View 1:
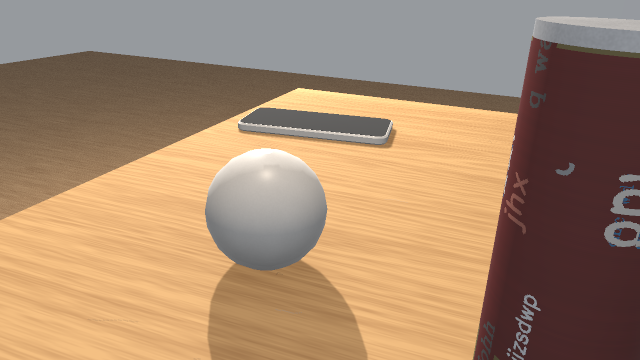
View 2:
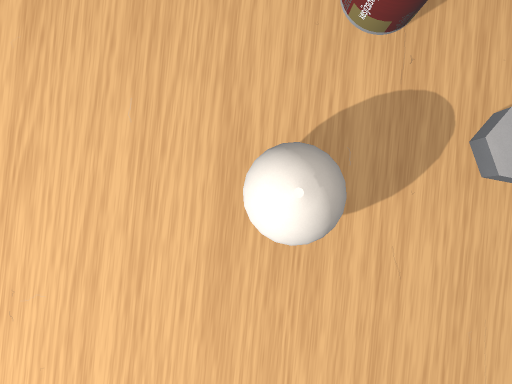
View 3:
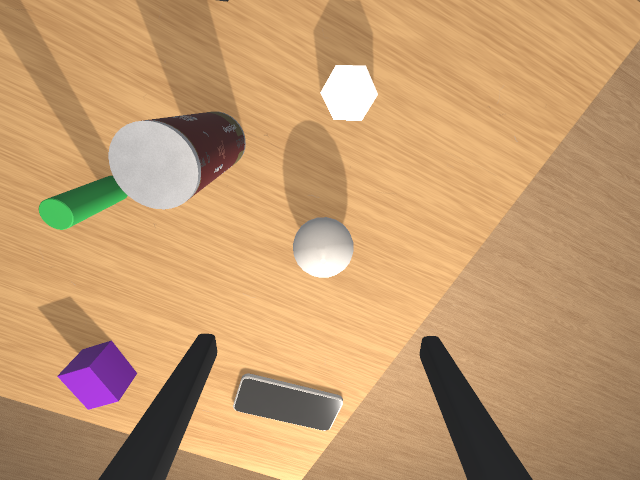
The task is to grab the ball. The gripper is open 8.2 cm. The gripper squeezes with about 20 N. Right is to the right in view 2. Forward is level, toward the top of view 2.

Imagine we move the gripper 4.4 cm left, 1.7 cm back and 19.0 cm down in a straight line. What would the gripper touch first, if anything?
Nothing
